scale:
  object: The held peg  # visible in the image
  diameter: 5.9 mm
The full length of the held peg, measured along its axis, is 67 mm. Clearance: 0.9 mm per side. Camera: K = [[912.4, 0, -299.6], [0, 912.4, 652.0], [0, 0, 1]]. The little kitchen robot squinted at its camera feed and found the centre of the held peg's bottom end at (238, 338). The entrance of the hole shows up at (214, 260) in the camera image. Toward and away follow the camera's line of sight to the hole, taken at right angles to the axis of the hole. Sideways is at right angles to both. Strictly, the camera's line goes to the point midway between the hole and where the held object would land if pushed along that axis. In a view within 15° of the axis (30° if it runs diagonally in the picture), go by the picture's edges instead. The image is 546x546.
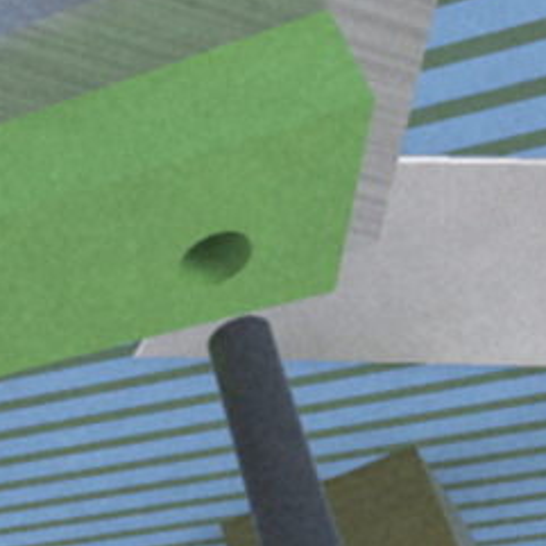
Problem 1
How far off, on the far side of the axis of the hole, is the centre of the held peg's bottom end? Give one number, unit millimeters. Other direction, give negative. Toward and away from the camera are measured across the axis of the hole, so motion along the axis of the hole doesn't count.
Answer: -3.7
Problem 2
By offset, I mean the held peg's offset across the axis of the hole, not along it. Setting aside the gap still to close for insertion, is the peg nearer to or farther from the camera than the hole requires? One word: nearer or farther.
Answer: nearer
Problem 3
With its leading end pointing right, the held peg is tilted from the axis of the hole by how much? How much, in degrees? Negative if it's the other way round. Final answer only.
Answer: +1
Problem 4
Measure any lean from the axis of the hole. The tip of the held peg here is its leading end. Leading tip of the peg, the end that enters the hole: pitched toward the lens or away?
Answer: Away
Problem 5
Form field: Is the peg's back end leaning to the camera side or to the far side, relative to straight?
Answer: The back end leans 2° to the camera side.
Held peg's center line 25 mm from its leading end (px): (295, 529)
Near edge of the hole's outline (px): (206, 236)
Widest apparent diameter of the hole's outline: 80 px
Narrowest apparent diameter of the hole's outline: 48 px
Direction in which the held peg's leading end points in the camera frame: [0.09, -0.86, 0.50]
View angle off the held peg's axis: 46°
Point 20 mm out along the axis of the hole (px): (257, 388)
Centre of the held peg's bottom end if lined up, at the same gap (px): (247, 359)
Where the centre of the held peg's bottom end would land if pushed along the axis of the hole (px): (205, 238)
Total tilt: 3°
